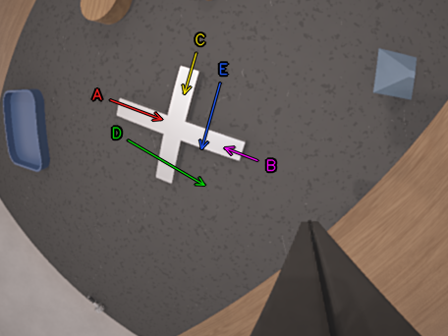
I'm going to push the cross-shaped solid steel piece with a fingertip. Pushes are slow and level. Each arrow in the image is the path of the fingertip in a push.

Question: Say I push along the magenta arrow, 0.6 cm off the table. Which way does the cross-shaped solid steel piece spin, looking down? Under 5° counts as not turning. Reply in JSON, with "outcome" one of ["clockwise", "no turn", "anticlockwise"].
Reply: {"outcome": "no turn"}
